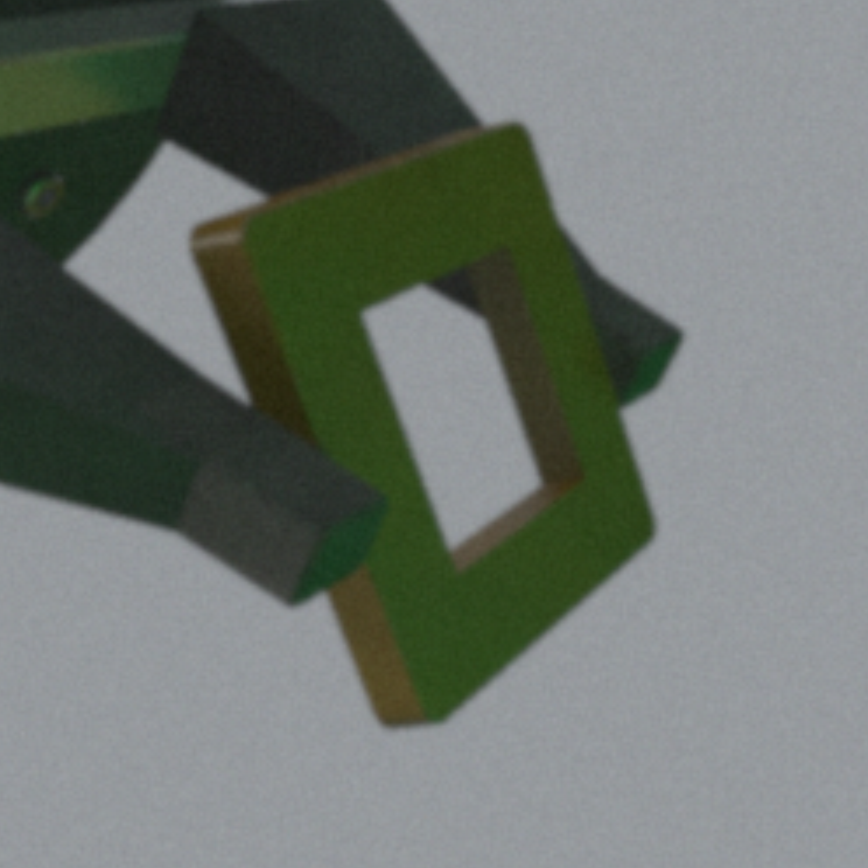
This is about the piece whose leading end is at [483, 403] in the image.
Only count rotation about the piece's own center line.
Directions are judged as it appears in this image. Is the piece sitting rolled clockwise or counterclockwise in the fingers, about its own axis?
Counterclockwise
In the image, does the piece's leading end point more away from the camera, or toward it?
Toward
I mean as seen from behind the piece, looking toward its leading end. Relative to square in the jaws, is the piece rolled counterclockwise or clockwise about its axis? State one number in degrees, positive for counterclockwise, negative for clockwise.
-2
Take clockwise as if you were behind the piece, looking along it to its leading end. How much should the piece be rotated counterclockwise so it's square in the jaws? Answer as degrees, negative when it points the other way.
2
